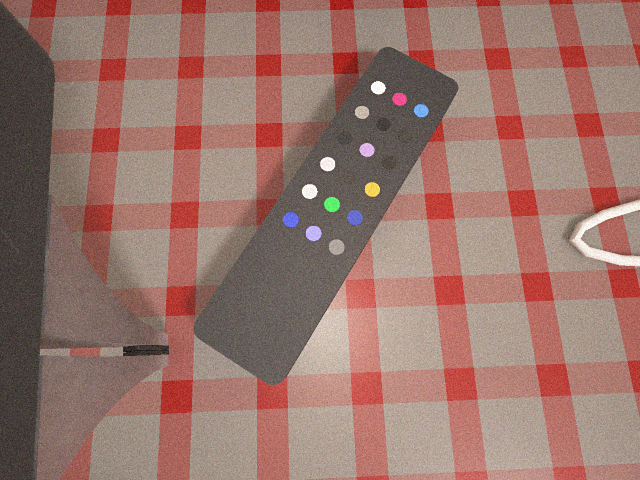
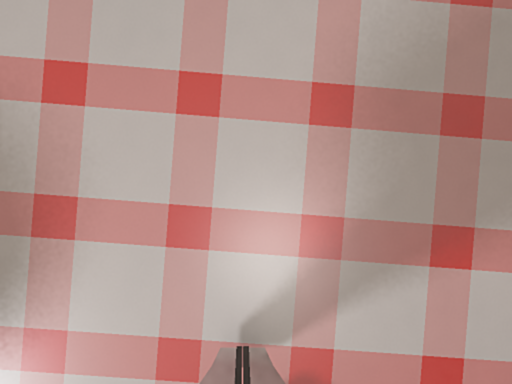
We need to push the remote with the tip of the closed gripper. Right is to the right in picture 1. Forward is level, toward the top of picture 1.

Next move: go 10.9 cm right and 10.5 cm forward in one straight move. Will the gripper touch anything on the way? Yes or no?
Yes
